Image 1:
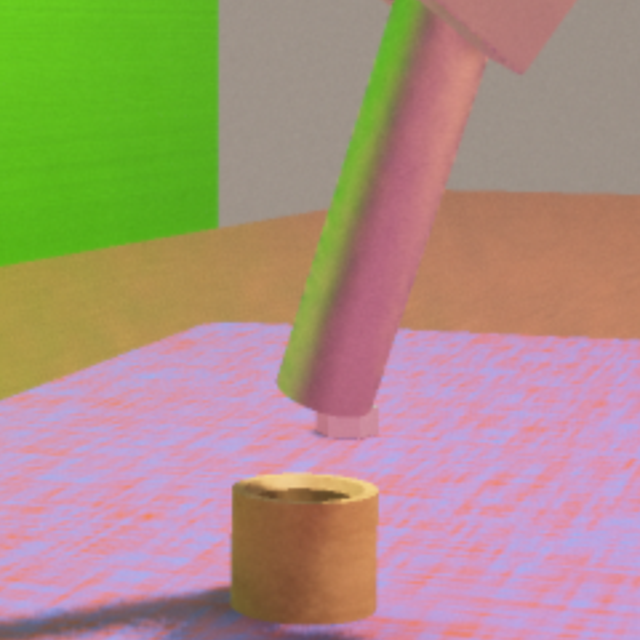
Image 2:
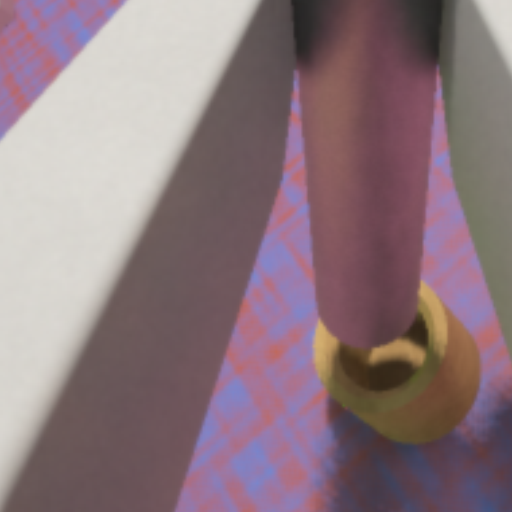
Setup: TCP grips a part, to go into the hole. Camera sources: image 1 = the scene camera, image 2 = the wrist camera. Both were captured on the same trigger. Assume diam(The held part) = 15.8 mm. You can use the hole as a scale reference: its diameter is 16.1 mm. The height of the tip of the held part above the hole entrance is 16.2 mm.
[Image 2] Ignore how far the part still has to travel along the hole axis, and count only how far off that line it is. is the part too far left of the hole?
no
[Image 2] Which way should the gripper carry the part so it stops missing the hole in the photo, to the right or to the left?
It should carry it to the left.
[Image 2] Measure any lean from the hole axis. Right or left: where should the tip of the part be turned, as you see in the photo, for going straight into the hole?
right
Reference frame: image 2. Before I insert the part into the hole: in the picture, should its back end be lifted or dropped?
Dropped
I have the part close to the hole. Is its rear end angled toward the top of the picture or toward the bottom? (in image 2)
Top
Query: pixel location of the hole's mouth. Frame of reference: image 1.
(304, 488)
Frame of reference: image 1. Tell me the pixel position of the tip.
(323, 393)
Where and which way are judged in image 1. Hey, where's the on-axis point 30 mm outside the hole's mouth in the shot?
(305, 306)
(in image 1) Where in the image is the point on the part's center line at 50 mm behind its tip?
(417, 103)
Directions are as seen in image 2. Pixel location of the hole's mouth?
(379, 338)
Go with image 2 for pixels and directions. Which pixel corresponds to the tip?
(367, 298)
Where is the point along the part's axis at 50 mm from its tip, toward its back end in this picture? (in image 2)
(367, 121)
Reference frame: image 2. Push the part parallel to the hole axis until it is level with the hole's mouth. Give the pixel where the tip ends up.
(402, 332)
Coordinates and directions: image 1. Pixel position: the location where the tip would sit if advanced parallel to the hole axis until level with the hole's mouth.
(323, 492)
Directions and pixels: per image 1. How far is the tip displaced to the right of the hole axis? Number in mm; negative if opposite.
3
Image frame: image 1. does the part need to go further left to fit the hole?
yes
